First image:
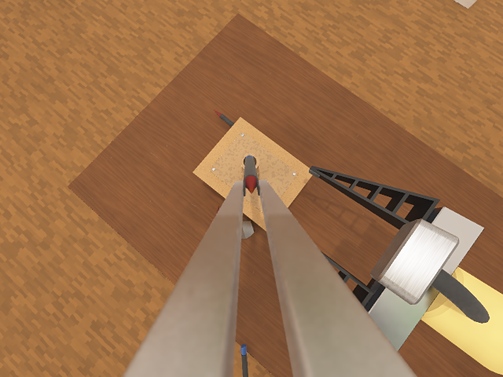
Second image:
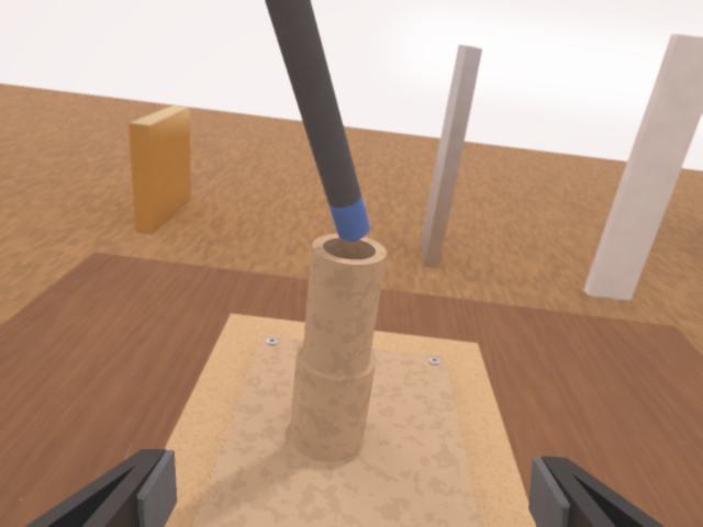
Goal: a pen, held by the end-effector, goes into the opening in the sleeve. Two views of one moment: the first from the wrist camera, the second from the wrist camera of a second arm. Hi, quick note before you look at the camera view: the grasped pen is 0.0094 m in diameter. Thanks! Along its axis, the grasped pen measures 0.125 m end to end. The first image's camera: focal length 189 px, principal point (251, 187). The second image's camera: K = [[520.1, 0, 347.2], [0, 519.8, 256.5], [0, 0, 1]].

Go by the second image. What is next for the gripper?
Tilt the pen's top 19° right and 17° away from the camera, pivoting on its lower end. Then push it straight in.
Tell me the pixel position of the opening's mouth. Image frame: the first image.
(250, 161)
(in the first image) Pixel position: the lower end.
(249, 159)
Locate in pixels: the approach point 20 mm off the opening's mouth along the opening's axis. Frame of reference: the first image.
(249, 156)
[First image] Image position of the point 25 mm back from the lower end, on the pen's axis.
(249, 162)
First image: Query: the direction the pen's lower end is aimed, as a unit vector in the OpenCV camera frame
[-0.02, -0.28, 0.96]
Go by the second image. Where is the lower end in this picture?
(354, 233)
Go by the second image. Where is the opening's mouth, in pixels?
(349, 248)
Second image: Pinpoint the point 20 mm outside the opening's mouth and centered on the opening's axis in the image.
(357, 181)
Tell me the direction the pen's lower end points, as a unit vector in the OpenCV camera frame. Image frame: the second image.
[0.23, 0.74, 0.63]
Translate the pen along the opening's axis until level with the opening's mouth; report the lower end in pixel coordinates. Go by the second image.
(353, 246)
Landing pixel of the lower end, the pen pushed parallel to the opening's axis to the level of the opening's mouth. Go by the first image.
(249, 160)
